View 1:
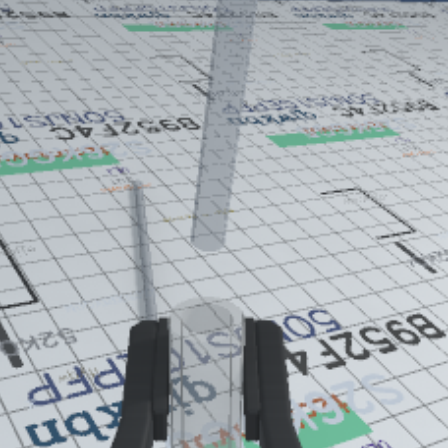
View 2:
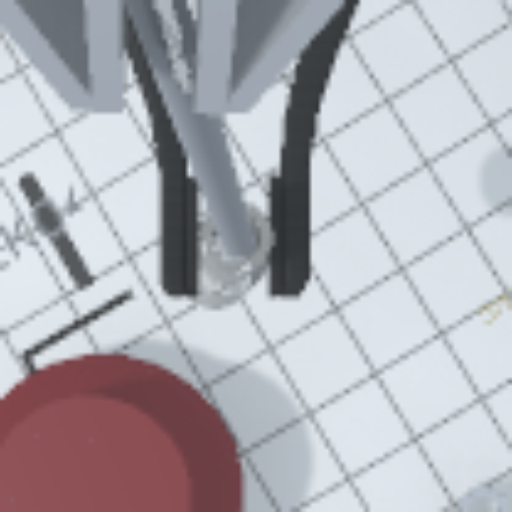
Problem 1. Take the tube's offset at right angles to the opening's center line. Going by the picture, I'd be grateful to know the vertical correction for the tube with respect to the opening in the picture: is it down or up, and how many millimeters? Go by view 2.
Up, 1.7 mm
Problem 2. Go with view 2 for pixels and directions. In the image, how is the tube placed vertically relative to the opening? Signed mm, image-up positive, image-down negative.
-1.7 mm
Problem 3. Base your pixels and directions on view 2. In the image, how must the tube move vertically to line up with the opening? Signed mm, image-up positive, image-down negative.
+1.7 mm
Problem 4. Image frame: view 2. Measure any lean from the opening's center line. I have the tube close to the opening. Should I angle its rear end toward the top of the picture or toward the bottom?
Bottom
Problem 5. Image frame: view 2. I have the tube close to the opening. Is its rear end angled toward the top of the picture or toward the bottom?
Top
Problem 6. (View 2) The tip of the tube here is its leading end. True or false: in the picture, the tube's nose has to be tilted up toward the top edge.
True
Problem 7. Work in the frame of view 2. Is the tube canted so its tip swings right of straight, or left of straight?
Right
